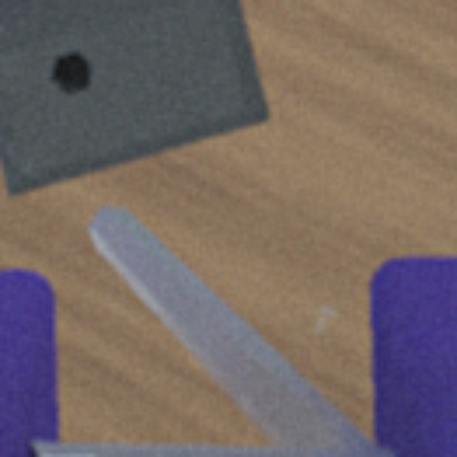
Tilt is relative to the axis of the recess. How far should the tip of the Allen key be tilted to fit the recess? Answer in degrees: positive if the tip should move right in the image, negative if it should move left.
+11°
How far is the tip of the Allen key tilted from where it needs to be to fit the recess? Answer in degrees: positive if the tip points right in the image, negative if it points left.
-11°
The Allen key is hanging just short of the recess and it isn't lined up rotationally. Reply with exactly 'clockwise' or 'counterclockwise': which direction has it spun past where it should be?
clockwise
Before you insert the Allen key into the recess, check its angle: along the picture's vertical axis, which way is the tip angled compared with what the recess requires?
Down
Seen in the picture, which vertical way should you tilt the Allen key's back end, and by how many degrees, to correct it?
Down, 3°
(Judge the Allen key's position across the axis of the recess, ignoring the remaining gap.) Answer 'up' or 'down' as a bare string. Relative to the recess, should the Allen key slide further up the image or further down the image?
up
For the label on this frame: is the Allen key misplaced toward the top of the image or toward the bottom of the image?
Bottom
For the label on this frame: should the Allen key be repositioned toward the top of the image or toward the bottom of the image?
Top
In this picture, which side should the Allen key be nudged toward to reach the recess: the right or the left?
It should be nudged toward the left.
